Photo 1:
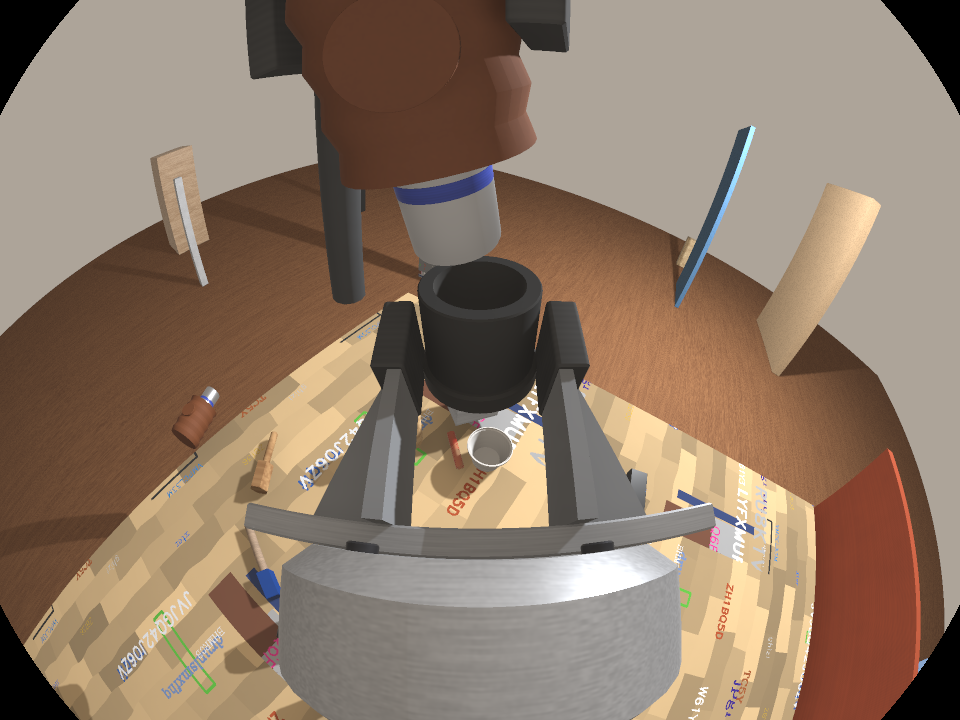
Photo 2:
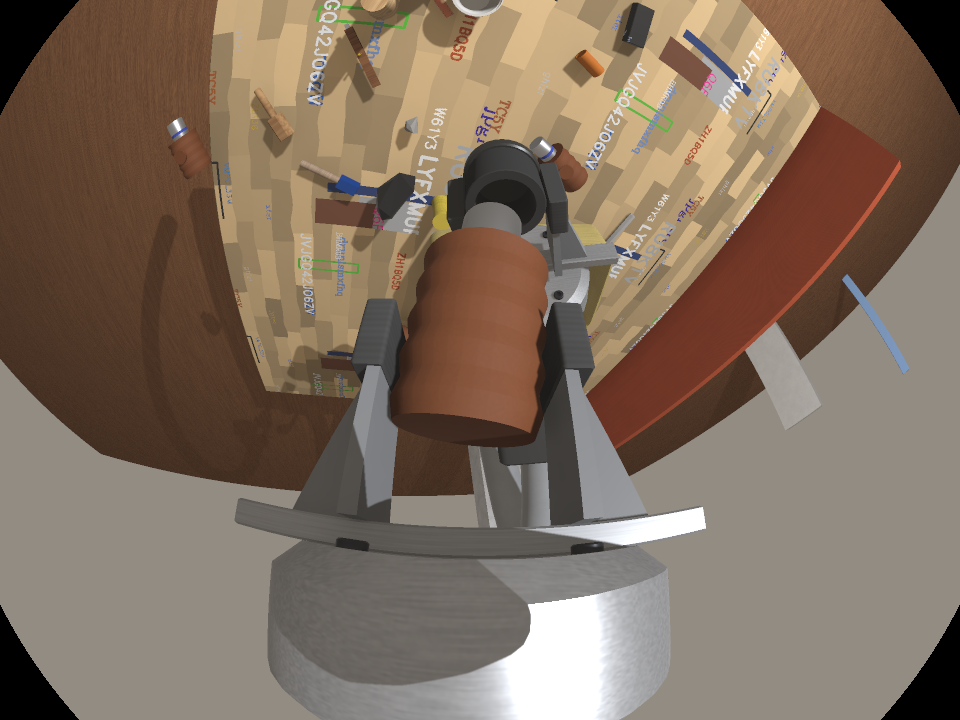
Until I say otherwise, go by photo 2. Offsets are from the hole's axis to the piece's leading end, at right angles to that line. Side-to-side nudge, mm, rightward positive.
5.0 mm

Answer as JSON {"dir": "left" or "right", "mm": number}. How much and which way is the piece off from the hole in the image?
{"dir": "left", "mm": 5.0}

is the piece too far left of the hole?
yes

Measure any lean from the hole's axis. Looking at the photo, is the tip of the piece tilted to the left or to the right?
To the right.

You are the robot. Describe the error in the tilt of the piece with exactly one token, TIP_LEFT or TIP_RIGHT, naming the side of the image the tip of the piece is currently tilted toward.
TIP_RIGHT

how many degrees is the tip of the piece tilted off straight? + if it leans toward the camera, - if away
+9°

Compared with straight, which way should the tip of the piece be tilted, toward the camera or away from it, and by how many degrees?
Away from the camera, 9°
